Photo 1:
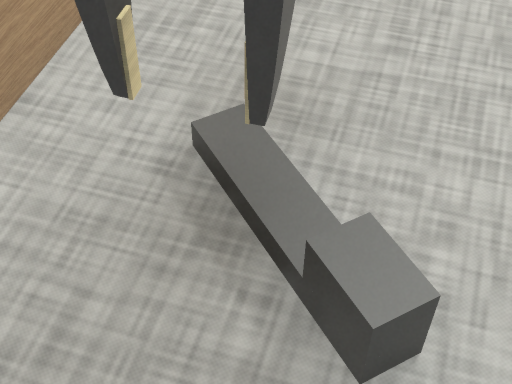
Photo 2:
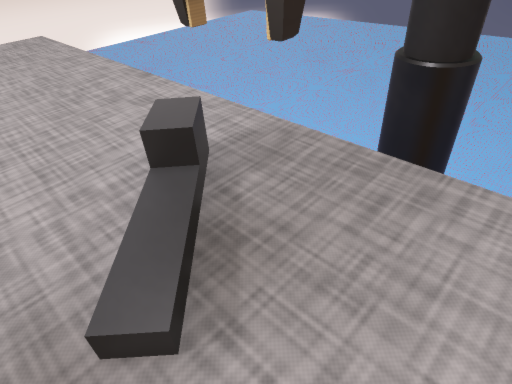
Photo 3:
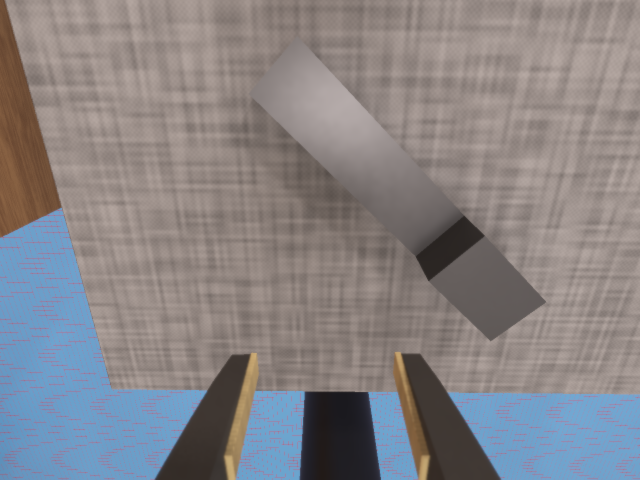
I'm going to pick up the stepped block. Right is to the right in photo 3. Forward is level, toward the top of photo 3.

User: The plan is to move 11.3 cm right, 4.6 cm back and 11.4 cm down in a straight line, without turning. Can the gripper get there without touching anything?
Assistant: No.
